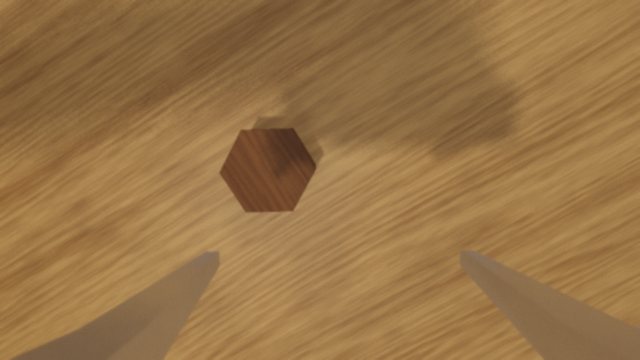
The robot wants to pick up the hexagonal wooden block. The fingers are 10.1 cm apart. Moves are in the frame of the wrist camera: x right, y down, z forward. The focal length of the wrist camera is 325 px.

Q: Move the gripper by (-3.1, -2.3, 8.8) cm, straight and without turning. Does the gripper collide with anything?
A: No.

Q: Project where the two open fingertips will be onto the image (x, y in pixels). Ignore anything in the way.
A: (214, 193) and (360, 193)

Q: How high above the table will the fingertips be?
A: 3.5 cm
